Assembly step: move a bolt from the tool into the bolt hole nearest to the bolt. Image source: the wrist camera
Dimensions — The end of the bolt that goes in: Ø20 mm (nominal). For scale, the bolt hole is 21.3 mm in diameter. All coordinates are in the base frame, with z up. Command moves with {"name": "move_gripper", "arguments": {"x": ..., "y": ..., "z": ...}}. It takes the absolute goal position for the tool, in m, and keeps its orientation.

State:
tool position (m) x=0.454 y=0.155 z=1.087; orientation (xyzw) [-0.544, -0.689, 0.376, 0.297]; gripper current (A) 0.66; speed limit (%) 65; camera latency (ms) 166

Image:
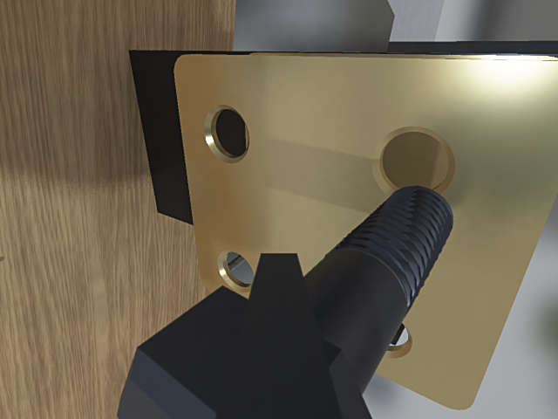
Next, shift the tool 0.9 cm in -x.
{"name": "move_gripper", "arguments": {"x": 0.445, "y": 0.155, "z": 1.087}}

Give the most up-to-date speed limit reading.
65%
